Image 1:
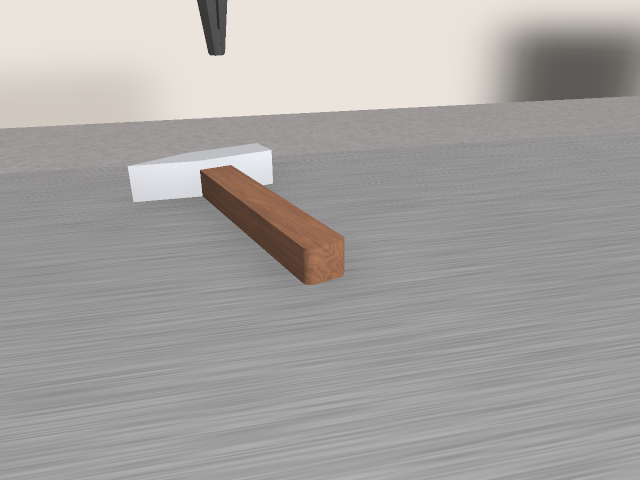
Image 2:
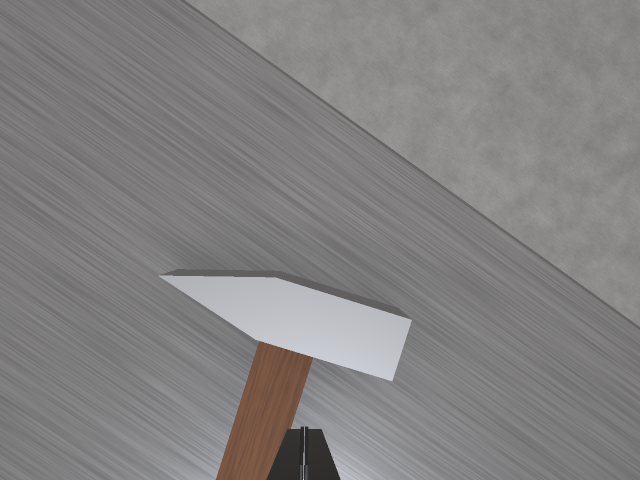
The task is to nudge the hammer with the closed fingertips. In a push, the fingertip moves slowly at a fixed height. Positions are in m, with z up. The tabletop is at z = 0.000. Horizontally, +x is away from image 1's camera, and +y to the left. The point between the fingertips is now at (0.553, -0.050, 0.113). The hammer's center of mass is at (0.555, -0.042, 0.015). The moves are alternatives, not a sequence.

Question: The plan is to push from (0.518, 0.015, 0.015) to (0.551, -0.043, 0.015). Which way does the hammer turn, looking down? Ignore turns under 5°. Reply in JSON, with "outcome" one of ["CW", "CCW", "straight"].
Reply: {"outcome": "straight"}

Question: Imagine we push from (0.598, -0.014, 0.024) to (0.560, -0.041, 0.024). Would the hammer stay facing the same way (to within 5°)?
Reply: Yes

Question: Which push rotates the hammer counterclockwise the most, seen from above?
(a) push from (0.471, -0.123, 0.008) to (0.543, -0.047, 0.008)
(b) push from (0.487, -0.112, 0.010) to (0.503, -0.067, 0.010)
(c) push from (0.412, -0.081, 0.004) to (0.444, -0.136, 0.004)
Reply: (c)

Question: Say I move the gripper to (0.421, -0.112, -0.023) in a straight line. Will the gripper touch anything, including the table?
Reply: Yes.
